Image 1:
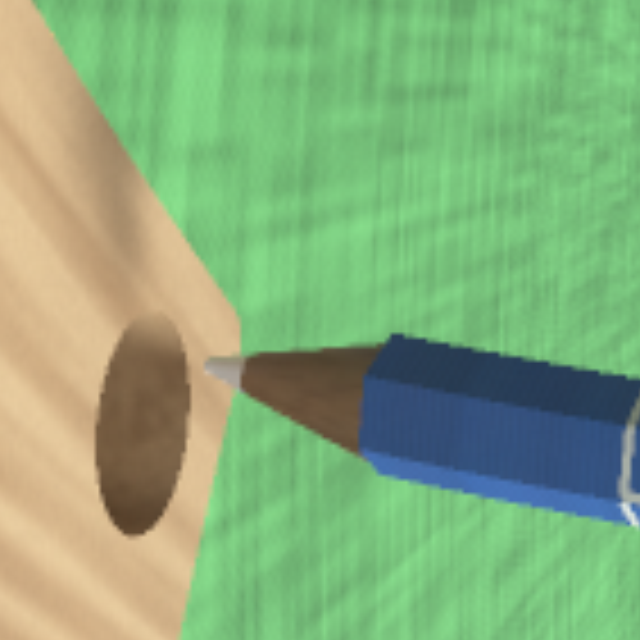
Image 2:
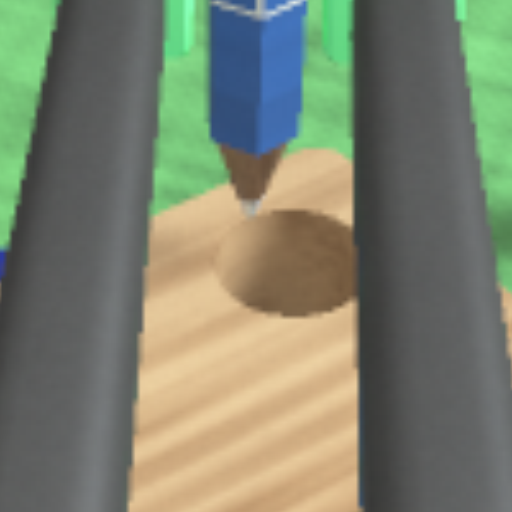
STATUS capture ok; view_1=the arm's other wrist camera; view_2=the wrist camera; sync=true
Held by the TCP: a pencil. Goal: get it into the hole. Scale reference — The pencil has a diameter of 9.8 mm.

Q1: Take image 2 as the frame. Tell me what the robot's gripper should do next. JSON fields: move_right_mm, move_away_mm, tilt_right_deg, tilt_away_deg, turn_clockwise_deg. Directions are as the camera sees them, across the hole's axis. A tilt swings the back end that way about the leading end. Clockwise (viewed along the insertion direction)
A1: {"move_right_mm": 4.5, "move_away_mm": -1.9, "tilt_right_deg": 0, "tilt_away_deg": 6, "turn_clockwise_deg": 0}
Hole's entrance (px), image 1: [145, 423]
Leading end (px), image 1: [207, 364]
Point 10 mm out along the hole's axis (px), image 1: [273, 445]
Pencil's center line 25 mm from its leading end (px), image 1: [539, 435]
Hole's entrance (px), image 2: [293, 261]
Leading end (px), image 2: [249, 214]
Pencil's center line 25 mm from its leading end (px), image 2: [255, 37]
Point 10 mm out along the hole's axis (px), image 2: [296, 190]
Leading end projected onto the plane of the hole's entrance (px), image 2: [248, 248]
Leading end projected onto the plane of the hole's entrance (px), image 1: [147, 354]

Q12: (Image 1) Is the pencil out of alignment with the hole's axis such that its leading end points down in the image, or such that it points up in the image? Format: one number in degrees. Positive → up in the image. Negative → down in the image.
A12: 4

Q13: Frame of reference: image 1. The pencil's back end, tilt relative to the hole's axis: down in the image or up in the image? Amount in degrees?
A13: Down, 4 deg
